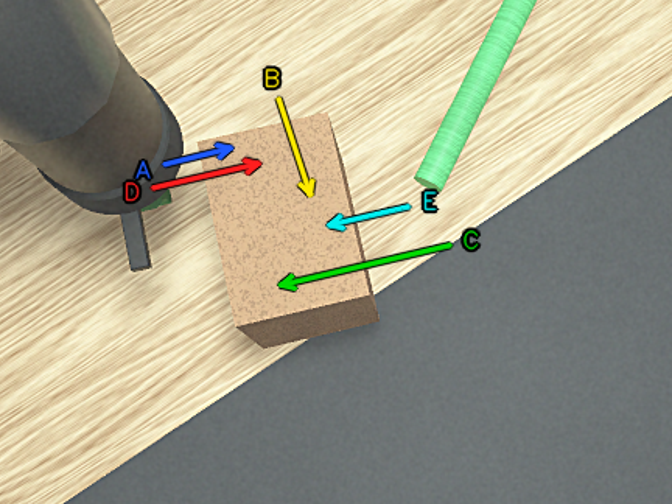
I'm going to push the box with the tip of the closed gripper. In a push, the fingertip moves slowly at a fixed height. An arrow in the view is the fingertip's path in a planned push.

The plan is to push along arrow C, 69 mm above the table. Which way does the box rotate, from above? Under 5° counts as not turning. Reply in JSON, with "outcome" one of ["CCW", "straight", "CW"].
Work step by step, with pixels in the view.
The push goes from (449, 245) to (281, 285).
In the view, it goes mostly left.
The center of mass is at (293, 236). Projected to the push's height, it's at (287, 225).
The push's line passes below the center of mass.
Pushing left, below the center of mass, turns it clockwise.
Answer: {"outcome": "CW"}
